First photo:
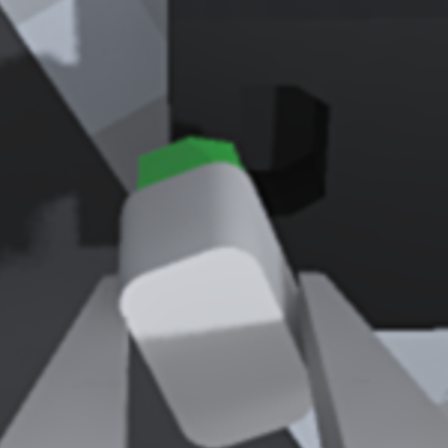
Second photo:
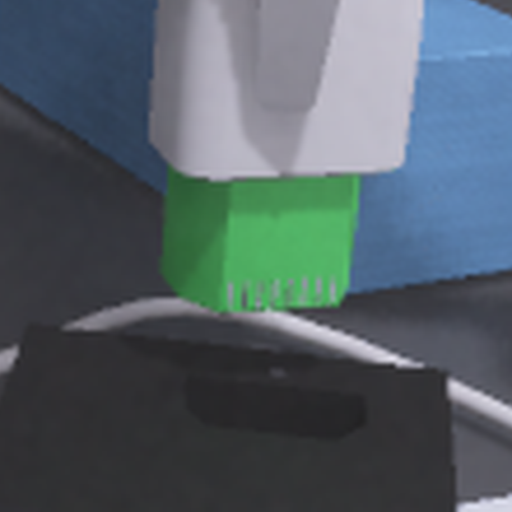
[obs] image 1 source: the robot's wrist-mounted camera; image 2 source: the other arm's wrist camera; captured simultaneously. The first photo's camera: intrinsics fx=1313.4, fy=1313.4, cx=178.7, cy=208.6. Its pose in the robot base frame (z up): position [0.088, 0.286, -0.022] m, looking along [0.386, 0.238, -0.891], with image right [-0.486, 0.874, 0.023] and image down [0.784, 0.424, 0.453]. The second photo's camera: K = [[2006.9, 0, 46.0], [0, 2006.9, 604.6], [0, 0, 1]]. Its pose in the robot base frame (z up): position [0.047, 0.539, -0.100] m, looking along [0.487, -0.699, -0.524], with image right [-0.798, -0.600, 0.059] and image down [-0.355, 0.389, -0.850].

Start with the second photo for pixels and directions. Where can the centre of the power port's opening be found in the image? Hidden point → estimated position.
[273, 408]

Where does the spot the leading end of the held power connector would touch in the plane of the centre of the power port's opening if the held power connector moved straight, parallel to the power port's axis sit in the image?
[251, 365]

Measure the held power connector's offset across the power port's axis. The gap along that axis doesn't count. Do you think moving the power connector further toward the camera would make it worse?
No

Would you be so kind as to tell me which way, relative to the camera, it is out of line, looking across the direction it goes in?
Away from the camera

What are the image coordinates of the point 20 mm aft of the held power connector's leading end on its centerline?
[277, 130]

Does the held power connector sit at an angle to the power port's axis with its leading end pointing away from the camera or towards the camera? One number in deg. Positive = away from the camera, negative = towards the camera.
-1

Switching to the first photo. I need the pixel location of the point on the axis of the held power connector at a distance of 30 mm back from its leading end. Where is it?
[217, 311]

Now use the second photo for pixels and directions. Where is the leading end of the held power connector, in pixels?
[261, 289]

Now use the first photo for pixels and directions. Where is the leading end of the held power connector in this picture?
[209, 201]

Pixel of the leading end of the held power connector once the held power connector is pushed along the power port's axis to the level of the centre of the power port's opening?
[206, 172]

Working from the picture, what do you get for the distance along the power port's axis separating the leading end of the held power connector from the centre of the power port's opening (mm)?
10.1 mm

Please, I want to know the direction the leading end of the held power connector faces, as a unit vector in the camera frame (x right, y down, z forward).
[-0.01, -0.47, 0.88]

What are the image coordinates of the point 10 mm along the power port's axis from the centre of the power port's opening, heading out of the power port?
[289, 181]

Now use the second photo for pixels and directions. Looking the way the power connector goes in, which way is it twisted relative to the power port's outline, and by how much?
Counterclockwise, 23°

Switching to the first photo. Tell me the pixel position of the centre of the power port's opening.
[283, 152]

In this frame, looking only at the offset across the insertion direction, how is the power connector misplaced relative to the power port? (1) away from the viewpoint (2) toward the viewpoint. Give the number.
1

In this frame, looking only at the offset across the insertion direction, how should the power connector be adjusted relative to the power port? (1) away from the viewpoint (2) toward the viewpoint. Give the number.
2
